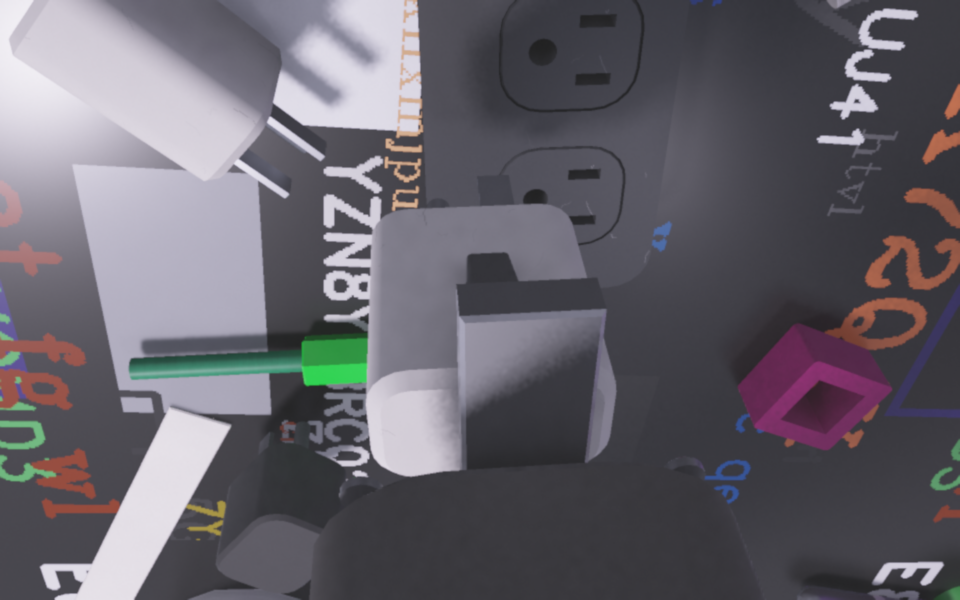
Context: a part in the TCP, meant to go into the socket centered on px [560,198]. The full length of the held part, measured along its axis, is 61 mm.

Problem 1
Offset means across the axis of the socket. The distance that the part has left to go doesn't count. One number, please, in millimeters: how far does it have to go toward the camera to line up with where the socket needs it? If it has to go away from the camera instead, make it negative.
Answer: -18.4 mm

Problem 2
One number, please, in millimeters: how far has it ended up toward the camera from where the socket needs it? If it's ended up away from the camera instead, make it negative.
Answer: +18.4 mm

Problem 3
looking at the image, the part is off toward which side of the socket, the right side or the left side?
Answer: the left side

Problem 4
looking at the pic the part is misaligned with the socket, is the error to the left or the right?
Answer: to the left
